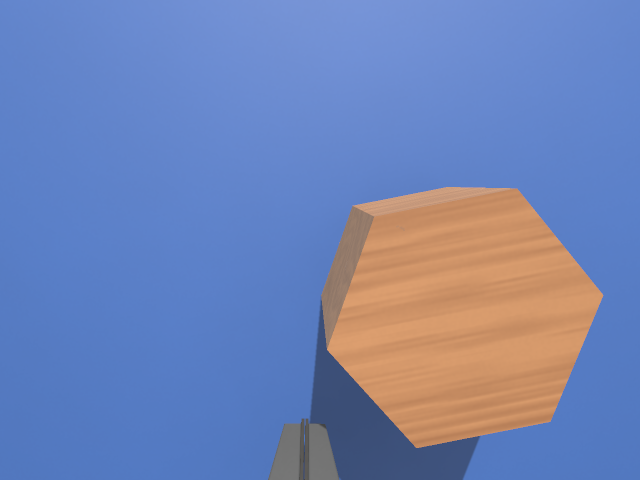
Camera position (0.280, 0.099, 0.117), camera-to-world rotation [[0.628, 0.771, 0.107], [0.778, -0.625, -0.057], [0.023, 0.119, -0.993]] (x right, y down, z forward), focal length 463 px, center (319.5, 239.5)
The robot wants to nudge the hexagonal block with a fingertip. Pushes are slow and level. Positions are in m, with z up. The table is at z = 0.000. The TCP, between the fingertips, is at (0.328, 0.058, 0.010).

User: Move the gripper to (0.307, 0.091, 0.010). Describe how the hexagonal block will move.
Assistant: It slides, and turns clockwise by about 20° (seen from above).
